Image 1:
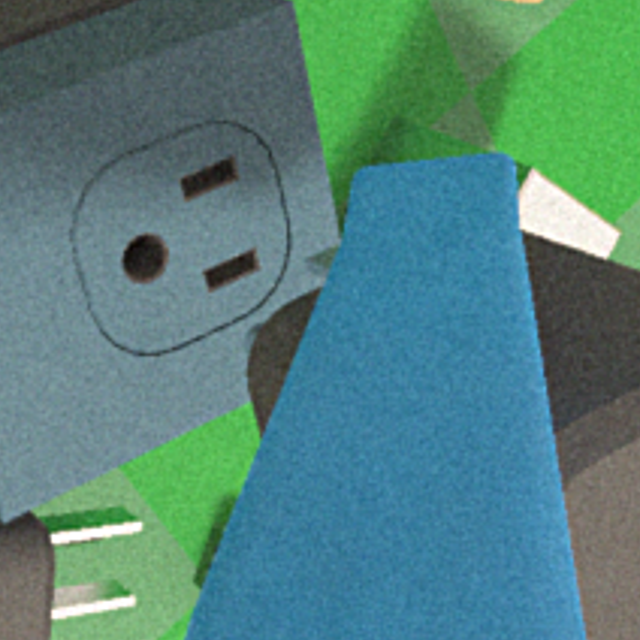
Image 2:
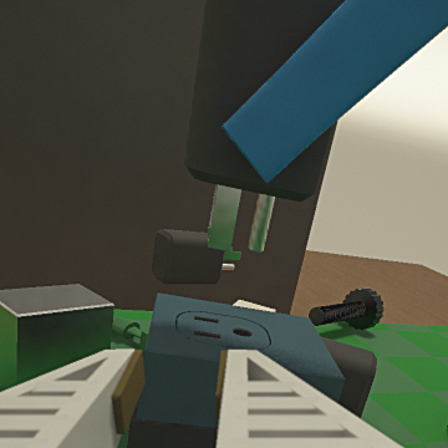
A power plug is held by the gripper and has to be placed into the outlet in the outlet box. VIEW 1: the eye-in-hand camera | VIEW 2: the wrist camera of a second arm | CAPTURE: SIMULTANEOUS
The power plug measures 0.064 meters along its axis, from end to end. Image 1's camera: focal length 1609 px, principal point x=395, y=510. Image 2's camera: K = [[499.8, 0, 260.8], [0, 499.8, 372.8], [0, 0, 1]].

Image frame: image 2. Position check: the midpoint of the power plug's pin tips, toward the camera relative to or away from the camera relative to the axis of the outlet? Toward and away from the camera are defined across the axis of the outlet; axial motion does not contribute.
away
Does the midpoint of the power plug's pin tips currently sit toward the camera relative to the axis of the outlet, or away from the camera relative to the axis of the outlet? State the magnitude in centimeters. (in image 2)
away, 0.3 cm
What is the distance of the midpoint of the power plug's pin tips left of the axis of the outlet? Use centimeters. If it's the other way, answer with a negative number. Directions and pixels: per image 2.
0.1
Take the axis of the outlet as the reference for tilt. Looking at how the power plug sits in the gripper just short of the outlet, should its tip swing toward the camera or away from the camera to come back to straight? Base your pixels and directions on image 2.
Its tip should swing 3.3° toward the camera.
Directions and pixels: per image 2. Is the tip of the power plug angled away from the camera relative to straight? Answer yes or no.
yes
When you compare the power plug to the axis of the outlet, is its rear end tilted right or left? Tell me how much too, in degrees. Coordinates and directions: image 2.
right, 0.2°
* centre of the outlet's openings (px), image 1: x=186, y=240
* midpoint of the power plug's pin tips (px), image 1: x=302, y=321
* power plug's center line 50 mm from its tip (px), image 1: x=588, y=463
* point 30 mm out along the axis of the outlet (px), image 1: x=316, y=314
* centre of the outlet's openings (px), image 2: x=223, y=329
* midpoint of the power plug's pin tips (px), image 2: x=235, y=246
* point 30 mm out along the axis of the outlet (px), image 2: x=242, y=231
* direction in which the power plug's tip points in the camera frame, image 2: [-0.21, 0.86, 0.47]
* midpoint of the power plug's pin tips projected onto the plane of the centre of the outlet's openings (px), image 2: x=220, y=325
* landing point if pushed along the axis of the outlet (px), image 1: x=197, y=259
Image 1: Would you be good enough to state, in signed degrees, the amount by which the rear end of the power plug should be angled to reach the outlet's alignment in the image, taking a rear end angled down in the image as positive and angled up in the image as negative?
+2.3°
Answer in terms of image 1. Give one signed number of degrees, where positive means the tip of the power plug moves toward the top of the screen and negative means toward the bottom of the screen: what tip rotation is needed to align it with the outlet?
2.3
